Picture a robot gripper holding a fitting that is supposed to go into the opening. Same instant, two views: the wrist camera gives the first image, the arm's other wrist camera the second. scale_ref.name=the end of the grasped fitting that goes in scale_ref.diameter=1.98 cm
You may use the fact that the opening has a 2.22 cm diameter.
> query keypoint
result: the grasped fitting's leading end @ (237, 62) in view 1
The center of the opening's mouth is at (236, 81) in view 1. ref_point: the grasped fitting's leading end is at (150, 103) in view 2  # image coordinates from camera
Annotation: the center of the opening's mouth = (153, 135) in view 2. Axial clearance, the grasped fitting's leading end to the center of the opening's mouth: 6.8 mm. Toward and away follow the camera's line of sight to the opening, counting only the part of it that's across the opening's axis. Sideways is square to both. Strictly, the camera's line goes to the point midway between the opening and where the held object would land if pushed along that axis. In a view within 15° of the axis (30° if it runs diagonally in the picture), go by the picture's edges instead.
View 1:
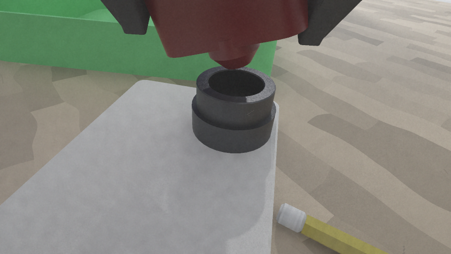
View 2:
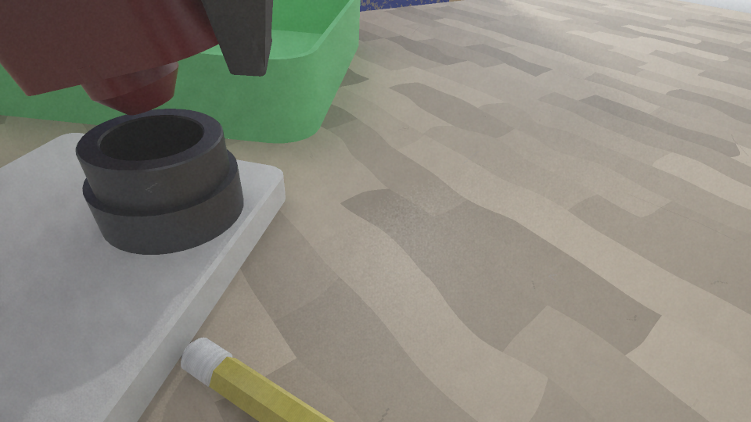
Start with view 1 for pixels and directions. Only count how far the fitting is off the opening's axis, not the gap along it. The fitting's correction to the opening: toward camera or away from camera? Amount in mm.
Toward camera, 3 mm.
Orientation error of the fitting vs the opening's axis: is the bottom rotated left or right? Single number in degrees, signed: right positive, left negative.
18
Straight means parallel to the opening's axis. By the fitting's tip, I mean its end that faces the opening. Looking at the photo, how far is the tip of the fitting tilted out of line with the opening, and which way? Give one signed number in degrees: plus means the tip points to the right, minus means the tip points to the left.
18°
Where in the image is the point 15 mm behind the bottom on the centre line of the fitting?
(228, 23)
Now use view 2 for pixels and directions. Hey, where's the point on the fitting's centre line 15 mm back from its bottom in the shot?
(109, 38)
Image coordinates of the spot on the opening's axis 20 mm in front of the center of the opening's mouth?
(126, 49)
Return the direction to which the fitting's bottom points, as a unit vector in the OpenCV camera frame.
[0.25, 0.77, 0.59]
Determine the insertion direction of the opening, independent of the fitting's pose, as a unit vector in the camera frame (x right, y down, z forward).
[-0.06, 0.79, 0.61]
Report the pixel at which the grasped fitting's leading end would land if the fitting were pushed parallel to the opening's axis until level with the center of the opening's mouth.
(158, 130)
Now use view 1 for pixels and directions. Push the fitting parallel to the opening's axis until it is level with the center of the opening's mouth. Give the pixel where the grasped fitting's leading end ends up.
(236, 78)
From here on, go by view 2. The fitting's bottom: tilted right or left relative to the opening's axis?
right
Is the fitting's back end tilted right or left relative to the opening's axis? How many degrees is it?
15 degrees left
